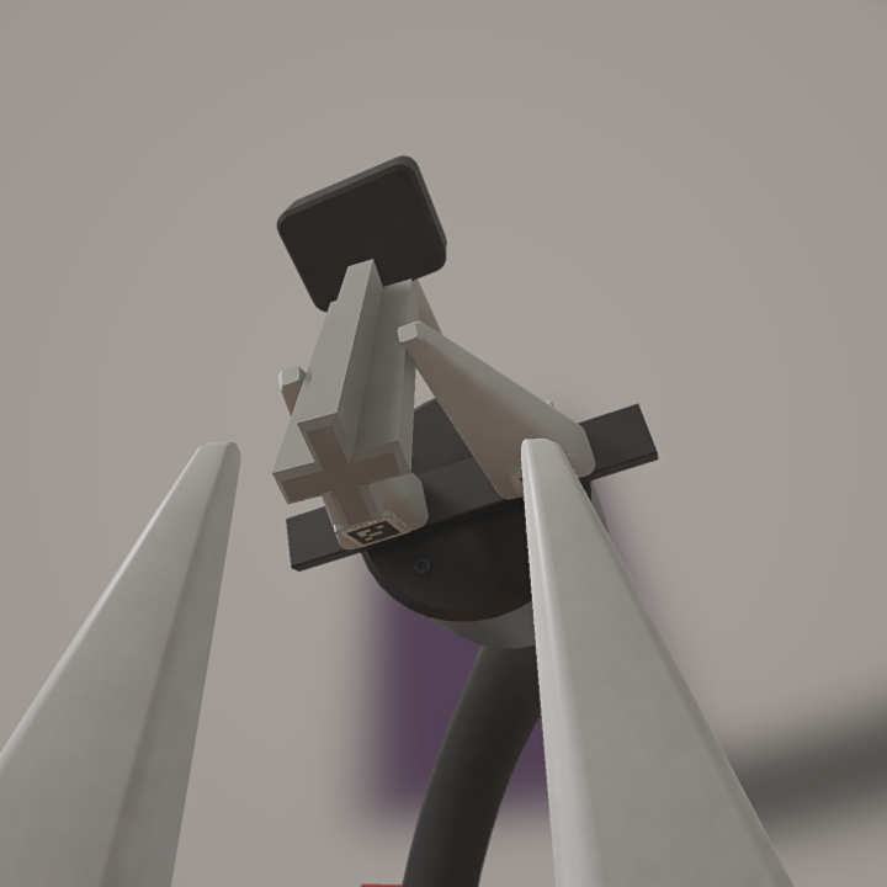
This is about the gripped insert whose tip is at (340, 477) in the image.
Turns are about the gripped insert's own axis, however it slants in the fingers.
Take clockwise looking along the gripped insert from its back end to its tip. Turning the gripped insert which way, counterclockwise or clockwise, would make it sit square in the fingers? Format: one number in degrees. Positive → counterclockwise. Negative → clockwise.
-5

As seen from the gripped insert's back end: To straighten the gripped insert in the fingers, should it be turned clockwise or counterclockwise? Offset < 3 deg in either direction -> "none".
clockwise
